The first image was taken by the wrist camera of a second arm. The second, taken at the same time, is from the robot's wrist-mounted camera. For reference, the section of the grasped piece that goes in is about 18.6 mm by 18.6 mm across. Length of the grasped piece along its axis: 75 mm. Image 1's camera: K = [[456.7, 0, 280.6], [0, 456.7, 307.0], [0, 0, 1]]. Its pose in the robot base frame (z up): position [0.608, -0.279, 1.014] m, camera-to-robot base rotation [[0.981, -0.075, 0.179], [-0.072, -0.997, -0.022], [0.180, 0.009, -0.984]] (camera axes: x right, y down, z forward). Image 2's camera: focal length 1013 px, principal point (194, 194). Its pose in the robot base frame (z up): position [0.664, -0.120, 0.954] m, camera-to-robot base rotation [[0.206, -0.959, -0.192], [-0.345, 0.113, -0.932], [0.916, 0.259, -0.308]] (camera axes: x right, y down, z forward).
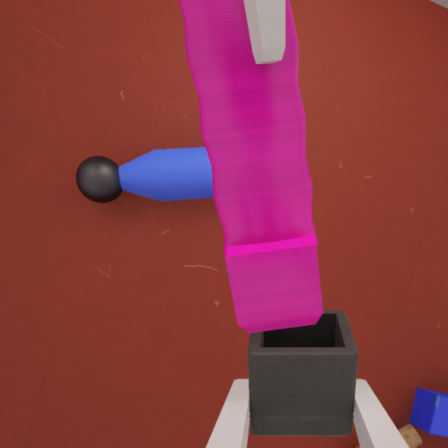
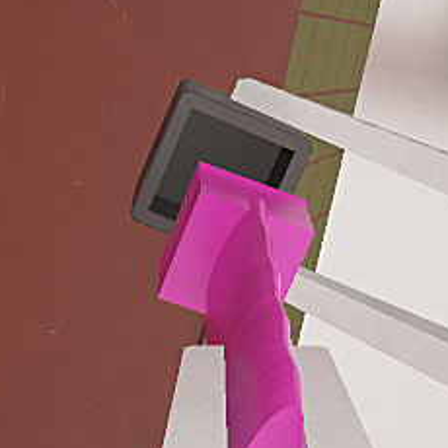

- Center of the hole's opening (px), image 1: (301, 329)
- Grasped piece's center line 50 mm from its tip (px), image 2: (246, 365)
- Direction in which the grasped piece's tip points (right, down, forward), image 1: [0.13, 0.90, 0.42]
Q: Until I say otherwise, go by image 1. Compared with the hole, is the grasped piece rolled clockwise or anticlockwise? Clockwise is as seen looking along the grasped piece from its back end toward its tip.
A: Anticlockwise
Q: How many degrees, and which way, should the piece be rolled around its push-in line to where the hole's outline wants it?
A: 2° clockwise.
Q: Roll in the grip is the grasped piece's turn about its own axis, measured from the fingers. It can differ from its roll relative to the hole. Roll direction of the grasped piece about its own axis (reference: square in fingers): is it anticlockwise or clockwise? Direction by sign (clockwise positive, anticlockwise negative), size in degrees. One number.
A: 21
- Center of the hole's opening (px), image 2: (221, 181)
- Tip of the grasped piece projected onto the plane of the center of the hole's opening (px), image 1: (280, 335)
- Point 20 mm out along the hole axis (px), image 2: (227, 205)
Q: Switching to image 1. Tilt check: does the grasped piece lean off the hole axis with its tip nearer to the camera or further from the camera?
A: Further
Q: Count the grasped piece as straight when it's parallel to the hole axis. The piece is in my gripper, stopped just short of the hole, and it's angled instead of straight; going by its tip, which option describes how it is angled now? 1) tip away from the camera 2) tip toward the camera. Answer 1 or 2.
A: 1
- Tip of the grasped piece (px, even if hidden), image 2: (230, 222)
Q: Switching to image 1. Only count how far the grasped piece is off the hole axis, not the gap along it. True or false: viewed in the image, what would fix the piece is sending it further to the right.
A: True
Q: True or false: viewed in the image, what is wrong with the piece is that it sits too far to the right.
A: False
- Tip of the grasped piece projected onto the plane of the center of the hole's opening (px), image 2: (228, 214)
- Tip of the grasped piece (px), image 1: (280, 314)
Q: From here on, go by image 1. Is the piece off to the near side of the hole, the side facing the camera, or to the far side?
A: near
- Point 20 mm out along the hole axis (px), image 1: (302, 251)
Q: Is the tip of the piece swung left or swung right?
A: It's swung right.
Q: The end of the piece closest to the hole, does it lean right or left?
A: It leans right.
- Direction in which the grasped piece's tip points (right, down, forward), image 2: [0.00, -0.33, 0.94]
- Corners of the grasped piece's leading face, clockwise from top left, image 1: (249, 305), (309, 297), (315, 324), (248, 333)
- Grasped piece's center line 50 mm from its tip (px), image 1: (246, 80)
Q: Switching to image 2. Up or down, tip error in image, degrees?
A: Up 8°
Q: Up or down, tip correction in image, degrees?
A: Down 8°
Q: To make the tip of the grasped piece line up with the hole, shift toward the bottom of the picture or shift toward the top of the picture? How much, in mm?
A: Up, 6 mm
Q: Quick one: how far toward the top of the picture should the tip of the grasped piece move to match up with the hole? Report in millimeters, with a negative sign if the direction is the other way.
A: 6
